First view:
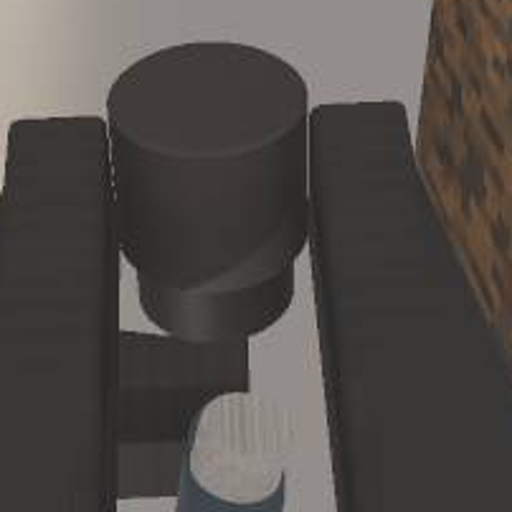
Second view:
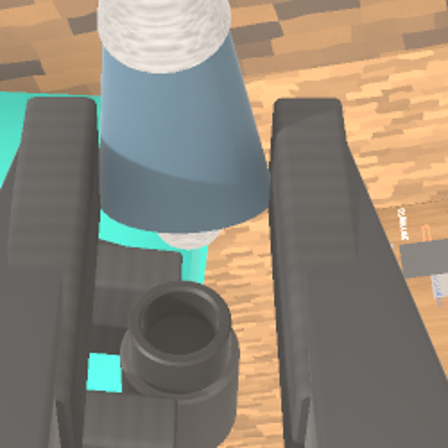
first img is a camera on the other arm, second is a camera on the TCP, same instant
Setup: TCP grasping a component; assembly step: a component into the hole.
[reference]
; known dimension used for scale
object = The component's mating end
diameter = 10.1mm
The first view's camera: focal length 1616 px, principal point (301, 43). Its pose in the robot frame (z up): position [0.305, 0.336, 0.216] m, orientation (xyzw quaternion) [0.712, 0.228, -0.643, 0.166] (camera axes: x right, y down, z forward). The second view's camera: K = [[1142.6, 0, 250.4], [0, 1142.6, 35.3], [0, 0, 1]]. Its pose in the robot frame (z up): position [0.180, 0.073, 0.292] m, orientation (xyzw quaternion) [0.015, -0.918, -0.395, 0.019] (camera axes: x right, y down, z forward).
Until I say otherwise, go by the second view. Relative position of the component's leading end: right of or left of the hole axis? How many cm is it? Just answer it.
0.13 cm right
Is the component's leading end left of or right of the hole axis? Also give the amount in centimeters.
0.13 cm right
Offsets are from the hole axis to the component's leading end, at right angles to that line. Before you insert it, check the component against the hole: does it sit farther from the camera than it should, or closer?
Farther
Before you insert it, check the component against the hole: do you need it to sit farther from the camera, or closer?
Closer
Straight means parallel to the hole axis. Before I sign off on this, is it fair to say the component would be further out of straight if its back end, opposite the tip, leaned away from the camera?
No
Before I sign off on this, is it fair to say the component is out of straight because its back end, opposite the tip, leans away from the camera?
No
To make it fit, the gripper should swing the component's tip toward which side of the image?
Left
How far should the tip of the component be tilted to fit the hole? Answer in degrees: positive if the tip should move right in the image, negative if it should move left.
-4°
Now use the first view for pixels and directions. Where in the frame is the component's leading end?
(247, 423)
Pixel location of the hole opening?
(216, 291)
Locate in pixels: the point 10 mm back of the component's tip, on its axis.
(228, 491)
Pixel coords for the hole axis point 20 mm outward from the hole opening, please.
(223, 434)
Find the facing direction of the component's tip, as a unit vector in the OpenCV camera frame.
[0.23, -0.86, -0.46]
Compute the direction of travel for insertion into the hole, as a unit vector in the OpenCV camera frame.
[-0.01, -0.84, -0.54]
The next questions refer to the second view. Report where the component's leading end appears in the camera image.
(189, 218)
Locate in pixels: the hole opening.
(180, 320)
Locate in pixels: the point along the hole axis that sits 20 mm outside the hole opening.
(180, 232)
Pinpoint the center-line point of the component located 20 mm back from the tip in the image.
(180, 145)
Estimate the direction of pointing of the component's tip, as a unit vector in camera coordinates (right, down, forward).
[0.02, 0.59, 0.80]
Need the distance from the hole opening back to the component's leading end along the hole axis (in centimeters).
1.99
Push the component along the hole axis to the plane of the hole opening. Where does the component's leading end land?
(188, 305)
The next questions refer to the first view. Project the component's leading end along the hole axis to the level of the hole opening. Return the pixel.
(242, 281)
